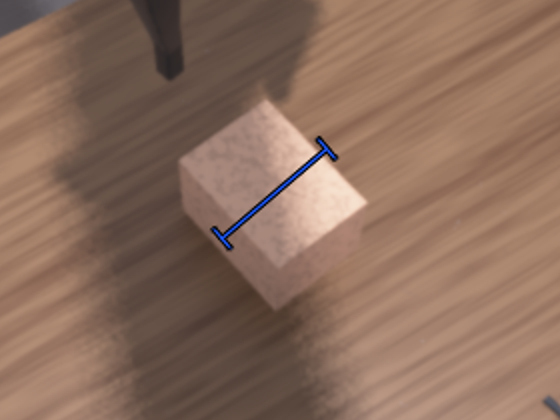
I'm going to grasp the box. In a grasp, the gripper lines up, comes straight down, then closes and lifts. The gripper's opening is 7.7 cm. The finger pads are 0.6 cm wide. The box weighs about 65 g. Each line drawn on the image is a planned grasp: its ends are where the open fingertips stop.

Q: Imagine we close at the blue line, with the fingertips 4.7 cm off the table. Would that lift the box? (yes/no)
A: yes
